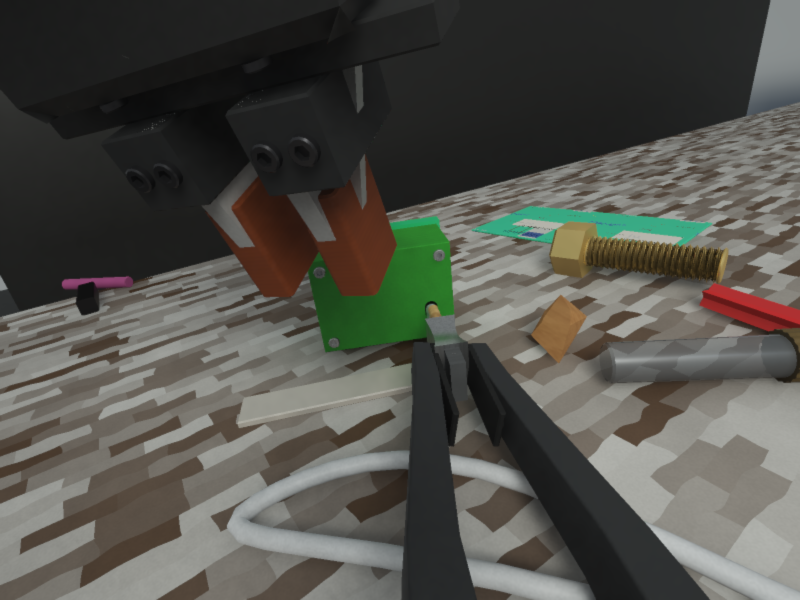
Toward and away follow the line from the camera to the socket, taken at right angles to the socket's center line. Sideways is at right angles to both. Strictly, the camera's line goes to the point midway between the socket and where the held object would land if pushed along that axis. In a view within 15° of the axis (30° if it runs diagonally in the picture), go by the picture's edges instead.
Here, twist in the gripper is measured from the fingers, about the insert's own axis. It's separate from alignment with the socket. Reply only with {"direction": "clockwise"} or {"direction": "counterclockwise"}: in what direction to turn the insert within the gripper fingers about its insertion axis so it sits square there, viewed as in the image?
{"direction": "clockwise"}
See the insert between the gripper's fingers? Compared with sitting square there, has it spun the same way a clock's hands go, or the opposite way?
It has spun the opposite way to a clock's hands, by 10°.
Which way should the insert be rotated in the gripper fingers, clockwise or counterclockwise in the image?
Clockwise
